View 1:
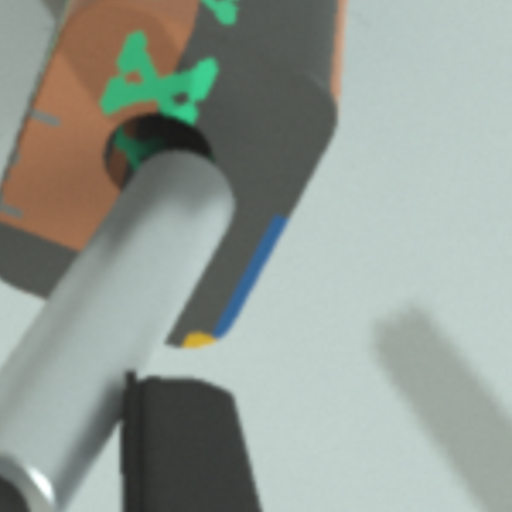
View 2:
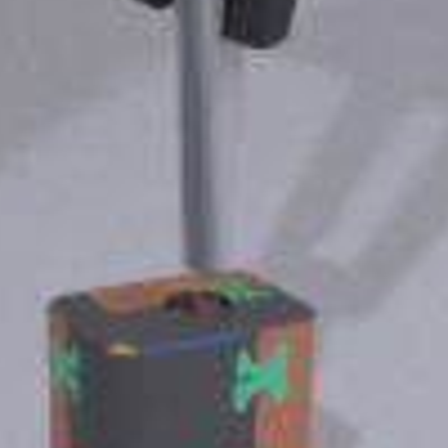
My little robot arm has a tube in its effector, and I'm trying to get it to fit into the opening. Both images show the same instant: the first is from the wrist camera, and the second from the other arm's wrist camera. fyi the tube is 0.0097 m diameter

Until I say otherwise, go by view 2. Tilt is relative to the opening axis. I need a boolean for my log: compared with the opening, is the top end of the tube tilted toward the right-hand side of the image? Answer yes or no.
no
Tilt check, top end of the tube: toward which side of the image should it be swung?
Right
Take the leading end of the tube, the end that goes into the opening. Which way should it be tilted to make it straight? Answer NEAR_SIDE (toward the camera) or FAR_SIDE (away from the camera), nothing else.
FAR_SIDE
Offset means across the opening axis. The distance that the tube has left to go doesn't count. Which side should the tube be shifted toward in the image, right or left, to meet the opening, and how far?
Left, 2 mm
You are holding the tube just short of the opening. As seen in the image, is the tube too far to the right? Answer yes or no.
Yes
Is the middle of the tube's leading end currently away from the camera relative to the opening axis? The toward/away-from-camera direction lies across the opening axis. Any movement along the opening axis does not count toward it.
No
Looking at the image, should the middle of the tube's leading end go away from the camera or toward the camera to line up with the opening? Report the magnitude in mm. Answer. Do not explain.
Away, 2 mm
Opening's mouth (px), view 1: (158,160)
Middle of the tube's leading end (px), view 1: (181,199)
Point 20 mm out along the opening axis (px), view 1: (129,288)
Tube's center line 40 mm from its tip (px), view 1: (34,436)
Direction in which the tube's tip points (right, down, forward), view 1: [0.32, -0.44, 0.84]
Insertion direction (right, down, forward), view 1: [0.16, -0.58, 0.80]
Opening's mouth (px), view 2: (198,303)
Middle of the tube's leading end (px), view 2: (214,267)
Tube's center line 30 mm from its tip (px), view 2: (209,58)
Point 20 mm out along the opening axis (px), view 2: (200,172)
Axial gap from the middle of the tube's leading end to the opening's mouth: 6 mm
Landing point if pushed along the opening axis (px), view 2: (213,307)
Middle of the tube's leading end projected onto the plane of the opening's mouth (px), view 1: (189,162)
